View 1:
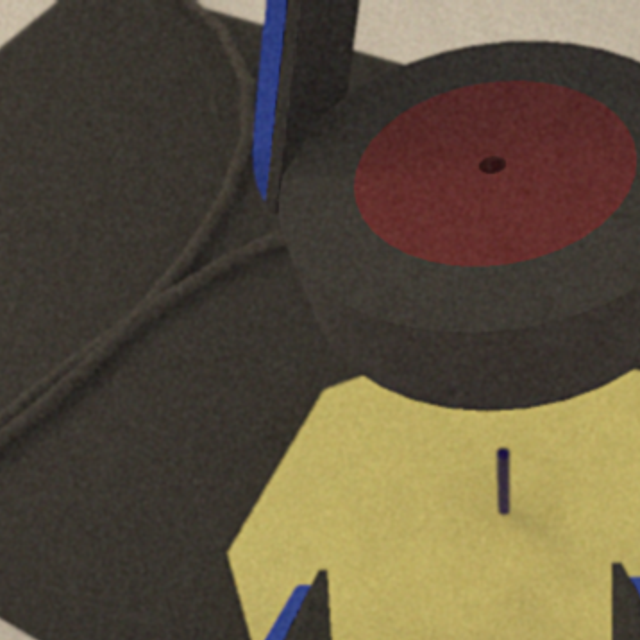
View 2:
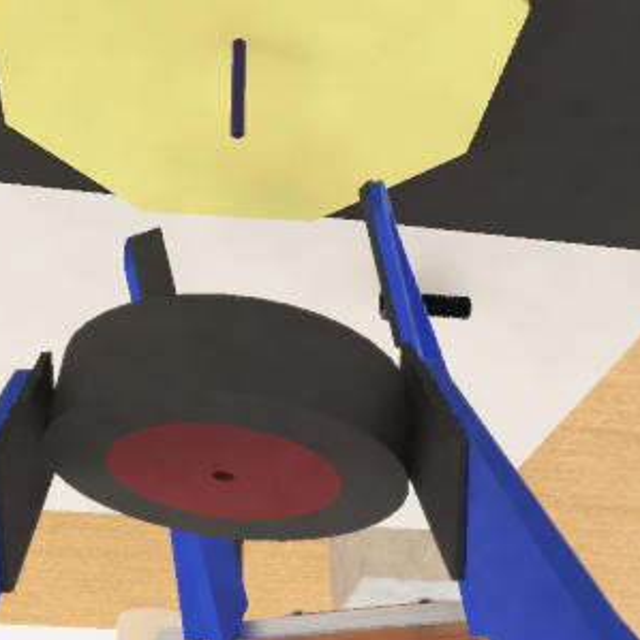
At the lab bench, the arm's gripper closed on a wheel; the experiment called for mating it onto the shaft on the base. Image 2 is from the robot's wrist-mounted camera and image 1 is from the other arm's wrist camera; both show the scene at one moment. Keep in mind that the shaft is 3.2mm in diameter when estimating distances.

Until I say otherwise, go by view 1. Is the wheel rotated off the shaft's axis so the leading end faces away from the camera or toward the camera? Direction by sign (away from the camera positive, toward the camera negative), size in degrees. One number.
-4
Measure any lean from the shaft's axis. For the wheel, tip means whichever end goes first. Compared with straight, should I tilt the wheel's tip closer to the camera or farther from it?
Farther from the camera.
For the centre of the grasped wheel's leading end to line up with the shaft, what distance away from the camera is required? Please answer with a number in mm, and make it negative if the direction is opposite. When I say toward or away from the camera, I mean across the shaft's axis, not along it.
-1.4
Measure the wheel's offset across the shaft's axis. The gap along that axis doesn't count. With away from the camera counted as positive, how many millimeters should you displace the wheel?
-1.4 mm
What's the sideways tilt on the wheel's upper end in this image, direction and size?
Left, 5°
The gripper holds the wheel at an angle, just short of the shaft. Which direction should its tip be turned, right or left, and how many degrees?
Left, 5 degrees
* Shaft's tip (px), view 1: [503, 452]
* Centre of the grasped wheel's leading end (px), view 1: [503, 254]
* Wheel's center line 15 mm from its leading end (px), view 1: [493, 172]
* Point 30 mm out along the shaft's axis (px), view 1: [501, 370]
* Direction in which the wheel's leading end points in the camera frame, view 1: [0.13, 0.56, 0.82]
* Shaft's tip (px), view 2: [237, 135]
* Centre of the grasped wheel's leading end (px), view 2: [233, 385]
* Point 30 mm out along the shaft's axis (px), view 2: [235, 253]
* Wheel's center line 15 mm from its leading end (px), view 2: [223, 468]
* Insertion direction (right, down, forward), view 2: [0.03, -0.80, 0.60]
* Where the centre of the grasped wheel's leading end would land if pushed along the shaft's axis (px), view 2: [237, 130]
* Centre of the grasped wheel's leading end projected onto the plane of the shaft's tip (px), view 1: [505, 446]
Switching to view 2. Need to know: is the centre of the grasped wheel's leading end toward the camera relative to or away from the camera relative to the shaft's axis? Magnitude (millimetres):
Toward, 1.5 mm
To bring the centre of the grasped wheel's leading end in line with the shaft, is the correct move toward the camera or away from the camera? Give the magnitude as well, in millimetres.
Away, 1.5 mm
